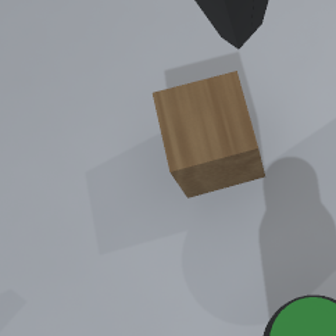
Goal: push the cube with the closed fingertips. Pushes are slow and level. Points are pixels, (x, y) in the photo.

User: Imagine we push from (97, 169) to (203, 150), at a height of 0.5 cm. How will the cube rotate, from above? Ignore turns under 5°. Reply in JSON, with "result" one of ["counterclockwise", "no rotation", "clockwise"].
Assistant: {"result": "no rotation"}
